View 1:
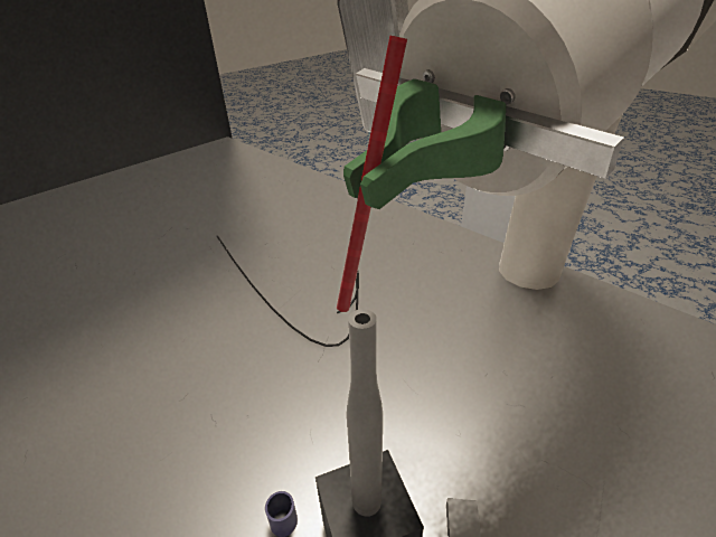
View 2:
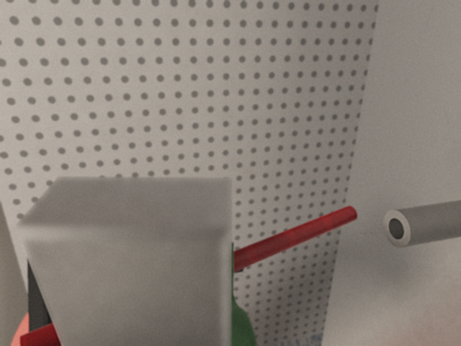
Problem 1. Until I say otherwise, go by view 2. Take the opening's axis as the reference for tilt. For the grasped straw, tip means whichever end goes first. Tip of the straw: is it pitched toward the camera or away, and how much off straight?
Away, 9°
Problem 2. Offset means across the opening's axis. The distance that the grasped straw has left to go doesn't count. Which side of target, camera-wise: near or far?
Far.
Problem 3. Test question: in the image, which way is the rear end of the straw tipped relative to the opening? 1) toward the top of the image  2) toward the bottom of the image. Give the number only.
2
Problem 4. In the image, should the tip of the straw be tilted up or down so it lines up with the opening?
down
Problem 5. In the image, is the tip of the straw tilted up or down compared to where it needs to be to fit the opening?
up
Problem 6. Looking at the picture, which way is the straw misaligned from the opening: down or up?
Up
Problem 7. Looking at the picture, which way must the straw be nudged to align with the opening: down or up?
Down
